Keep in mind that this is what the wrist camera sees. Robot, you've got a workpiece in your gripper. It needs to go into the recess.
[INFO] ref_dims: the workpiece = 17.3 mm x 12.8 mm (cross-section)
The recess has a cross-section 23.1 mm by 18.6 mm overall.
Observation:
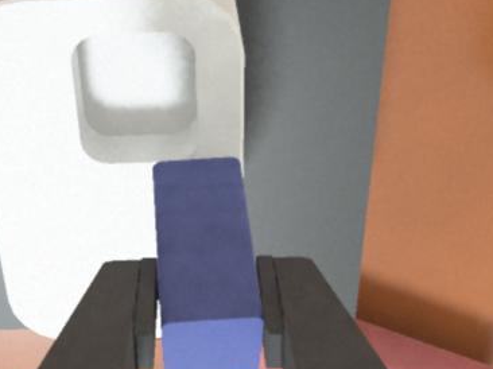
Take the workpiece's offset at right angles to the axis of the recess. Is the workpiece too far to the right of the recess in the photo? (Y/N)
Y
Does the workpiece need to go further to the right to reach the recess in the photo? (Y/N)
N
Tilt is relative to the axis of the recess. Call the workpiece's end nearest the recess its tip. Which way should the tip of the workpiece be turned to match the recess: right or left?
Right
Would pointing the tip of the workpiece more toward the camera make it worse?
Yes
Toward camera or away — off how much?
10.9 mm away from the camera.
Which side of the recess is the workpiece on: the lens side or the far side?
the far side
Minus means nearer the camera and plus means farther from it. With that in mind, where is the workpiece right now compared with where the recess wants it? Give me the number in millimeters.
+10.9 mm
